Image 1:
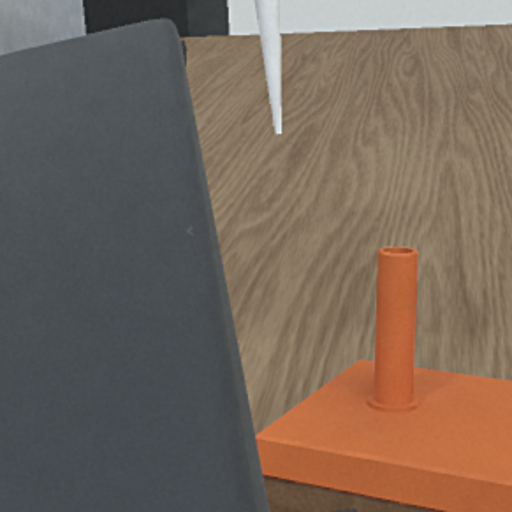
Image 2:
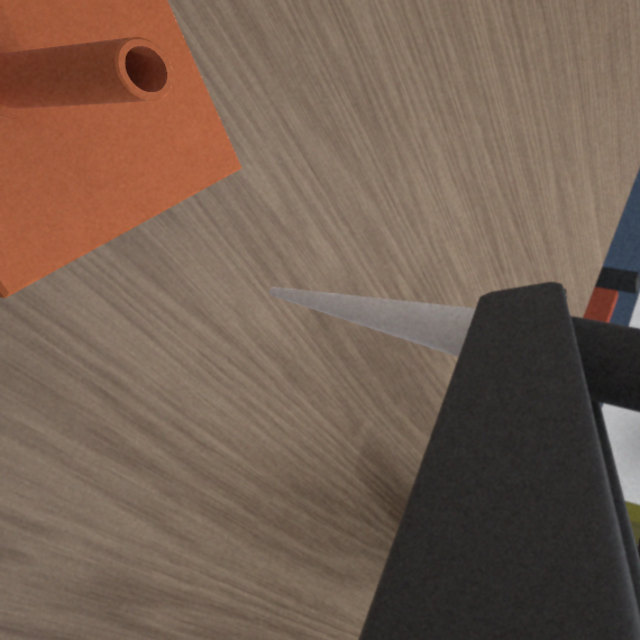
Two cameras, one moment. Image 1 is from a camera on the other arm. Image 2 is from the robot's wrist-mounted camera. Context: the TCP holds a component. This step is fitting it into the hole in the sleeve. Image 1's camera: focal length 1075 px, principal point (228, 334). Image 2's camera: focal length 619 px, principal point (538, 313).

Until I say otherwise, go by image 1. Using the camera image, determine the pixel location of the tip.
(278, 133)
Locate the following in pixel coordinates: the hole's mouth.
(398, 250)
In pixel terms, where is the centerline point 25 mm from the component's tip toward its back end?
(269, 32)
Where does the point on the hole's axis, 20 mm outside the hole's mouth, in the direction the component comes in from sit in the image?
(400, 178)
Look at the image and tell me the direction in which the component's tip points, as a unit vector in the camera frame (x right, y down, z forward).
[0.10, 0.96, 0.26]
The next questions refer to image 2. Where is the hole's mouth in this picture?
(146, 69)
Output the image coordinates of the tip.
(273, 291)
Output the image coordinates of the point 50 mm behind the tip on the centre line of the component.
(529, 346)
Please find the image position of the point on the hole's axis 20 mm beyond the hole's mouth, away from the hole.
(222, 62)
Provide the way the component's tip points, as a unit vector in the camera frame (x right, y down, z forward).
[-0.88, -0.16, 0.44]
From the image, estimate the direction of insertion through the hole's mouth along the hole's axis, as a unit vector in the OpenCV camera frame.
[-0.91, -0.10, 0.40]
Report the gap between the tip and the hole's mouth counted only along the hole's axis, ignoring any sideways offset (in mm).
34.5 mm
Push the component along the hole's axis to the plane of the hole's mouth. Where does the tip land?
(140, 276)
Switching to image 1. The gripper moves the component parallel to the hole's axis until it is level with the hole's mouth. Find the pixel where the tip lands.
(278, 266)
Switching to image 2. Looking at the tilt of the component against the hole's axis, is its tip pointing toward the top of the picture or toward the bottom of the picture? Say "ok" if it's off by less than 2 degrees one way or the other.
Up
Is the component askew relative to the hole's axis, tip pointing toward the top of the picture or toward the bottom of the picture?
Up
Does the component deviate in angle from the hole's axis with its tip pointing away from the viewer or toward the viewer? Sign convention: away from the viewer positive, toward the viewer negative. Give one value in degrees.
4
